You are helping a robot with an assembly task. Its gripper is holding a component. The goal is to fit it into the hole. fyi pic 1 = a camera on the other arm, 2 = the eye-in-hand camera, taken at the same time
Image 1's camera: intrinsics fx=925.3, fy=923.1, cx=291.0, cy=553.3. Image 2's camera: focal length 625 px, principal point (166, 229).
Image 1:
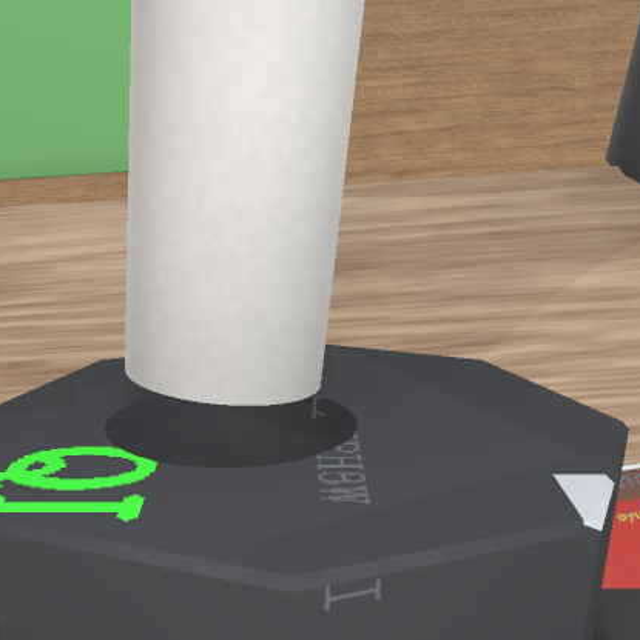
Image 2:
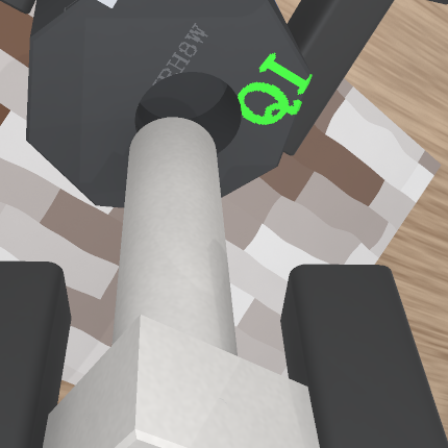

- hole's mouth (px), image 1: (231, 421)
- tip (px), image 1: (223, 374)
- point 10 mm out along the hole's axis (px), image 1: (227, 283)
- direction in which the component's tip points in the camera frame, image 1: [-0.10, 0.89, 0.45]
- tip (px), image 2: (172, 155)
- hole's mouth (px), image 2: (188, 120)
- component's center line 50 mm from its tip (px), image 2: (174, 393)
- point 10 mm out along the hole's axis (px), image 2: (194, 154)
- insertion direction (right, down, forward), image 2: [-0.08, -0.68, 0.73]
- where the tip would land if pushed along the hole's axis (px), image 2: (171, 149)
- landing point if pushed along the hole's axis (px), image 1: (224, 395)
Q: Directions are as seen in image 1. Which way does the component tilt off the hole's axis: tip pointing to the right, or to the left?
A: left
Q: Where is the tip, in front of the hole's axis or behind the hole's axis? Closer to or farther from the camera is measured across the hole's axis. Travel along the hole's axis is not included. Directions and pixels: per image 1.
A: behind
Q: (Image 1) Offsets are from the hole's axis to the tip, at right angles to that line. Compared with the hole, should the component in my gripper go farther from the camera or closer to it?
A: It should go closer to the camera.
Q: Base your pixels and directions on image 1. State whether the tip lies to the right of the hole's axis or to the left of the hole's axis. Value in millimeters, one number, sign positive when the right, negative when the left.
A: -0.5
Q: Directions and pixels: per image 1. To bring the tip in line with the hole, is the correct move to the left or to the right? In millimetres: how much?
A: right, 0.5 mm
